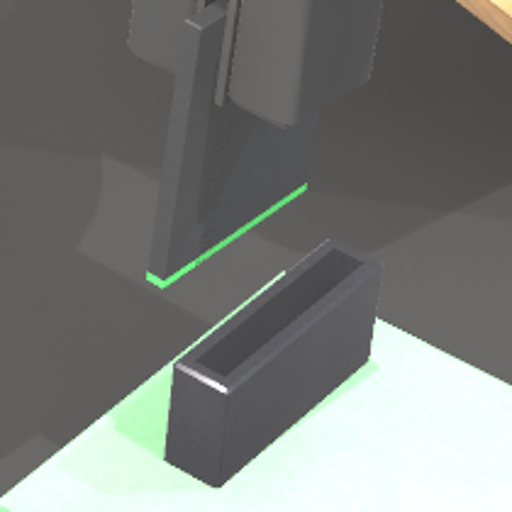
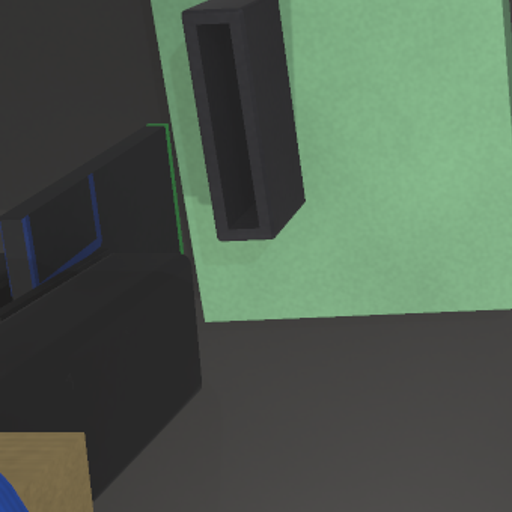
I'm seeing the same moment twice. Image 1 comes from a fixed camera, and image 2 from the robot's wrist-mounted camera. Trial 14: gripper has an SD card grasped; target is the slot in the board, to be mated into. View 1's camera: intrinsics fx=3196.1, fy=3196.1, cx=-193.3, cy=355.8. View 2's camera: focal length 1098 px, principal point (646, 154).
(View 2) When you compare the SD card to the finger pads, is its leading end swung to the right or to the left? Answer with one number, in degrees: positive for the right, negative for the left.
-3

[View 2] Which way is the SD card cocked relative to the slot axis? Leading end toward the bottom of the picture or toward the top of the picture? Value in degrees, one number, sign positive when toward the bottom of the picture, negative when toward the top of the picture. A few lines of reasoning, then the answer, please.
Leading end at (171, 227)
10 mm back along its center line: (136, 259)
If it were straight, that would be at (133, 261)
The difference has a component of 2.0 px toward the top of the picture
At about 9.1 px/mm, that's 2.0 / 9.1 = 0.2 mm
Its rear end leans asin(0.2 / 10) = 1° that way, so its leading end points toward the bottom of the picture
=> 1

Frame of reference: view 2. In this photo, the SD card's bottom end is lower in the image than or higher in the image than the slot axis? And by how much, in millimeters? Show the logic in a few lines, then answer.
Leading end at (171, 227), slot at (228, 129)
Gap along the axis ≈ 13.1 mm
Pushed straight in, it lands at (213, 189)
Its miss has a component of 60.7 px toward the bottom of the picture
Scale that way ≈ 7.86 px/mm
Offset = 60.7 / 7.86 = 7.7 mm
=> 7.7 mm lower

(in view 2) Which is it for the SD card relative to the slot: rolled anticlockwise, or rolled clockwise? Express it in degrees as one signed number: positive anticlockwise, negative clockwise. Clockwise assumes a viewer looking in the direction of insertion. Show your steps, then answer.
Across its leading end, its midline runs from (159, 123) to (184, 325)
Matched to the slot, that would run from (154, 123) to (188, 325)
So it's rolled about 2° clockwise
=> -2

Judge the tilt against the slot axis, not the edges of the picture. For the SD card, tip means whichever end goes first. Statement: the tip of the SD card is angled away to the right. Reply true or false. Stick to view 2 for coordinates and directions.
false

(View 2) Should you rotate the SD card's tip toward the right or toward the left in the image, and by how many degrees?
Toward the right, 2°
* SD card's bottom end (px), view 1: (227, 235)
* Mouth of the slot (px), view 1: (280, 311)
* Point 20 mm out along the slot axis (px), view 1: (300, 160)
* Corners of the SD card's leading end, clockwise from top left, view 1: (146, 280), (289, 182), (305, 191), (162, 290)
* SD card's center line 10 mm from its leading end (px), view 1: (240, 157)
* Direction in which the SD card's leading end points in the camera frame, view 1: [-0.04, 0.76, 0.65]
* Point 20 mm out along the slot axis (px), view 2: (162, 180)
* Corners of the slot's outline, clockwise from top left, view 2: (195, 24), (229, 23), (259, 228), (228, 229)
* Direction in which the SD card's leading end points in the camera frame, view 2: [-0.05, -0.27, 0.96]
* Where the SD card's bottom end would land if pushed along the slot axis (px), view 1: (216, 333)
